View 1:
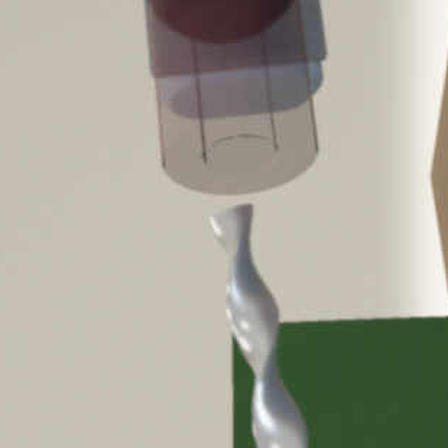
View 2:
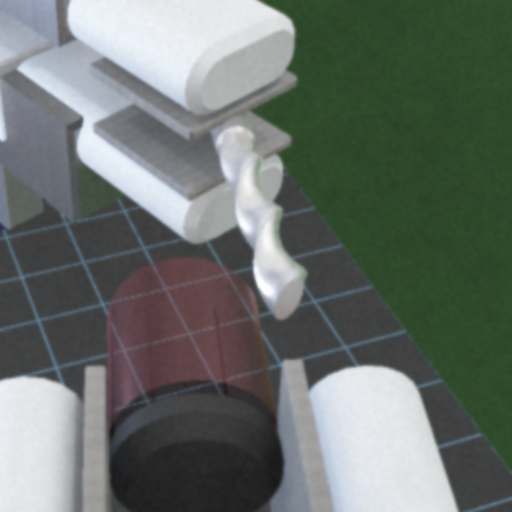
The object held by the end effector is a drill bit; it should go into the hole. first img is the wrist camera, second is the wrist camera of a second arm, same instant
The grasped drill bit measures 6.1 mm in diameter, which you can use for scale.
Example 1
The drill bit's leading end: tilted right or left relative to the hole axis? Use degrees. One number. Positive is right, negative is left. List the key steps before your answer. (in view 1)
Leading end at (231, 213)
20 mm back along its center line: (264, 361)
If it were straight, that would be at (247, 366)
The difference has a component of 17.8 px right
At about 8.46 px/mm, that's 17.8 / 8.46 = 2.1 mm
Its rear end leans asin(2.1 / 20) = 6° that way, so its leading end points left
=> -6
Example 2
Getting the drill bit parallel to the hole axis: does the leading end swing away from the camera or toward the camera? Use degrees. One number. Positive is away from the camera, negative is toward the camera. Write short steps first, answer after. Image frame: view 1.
If it were straight, the drill bit would be seen about 64° from end-on
It's seen about 61° from end-on
Its rear end leans 64 - 61 = 3° toward the camera, so its leading end points away from the camera
=> -3
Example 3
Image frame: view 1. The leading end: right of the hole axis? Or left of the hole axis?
Left
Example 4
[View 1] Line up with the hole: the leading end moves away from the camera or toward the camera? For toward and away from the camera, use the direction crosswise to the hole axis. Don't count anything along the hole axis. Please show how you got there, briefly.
View 1: leading end at (231, 213), hole at (240, 157)
View 2: leading end at (288, 299), hole at (182, 316)
Let g be the gap along the axis, d the offset away from view 1's camera, and s the offset to the right in view 1
s ≈ -1.8 mm
In view 1 it looks 6.5 mm out along the axis: 0.87 g + 0.49 d = 6.5
In view 2 it looks 12.5 mm across the axis (right is positive): 1.0 d - 0.07 s = 12.5
Solving: g = 0.5 mm, d = 12.4 mm
=> Toward
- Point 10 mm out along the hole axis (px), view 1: (249, 239)
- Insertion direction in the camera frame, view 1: [-0.10, -0.96, 0.25]
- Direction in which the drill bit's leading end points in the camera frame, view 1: [-0.21, -0.93, 0.29]
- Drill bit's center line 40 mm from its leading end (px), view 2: (237, 149)
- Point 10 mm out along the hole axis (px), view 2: (177, 264)
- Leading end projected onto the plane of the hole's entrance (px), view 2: (289, 301)
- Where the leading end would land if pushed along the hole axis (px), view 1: (230, 209)
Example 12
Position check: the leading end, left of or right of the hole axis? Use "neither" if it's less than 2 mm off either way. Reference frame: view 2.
Right
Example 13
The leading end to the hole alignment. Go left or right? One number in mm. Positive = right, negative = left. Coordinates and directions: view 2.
-12.5
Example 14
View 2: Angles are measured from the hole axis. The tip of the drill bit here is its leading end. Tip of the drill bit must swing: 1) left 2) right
1
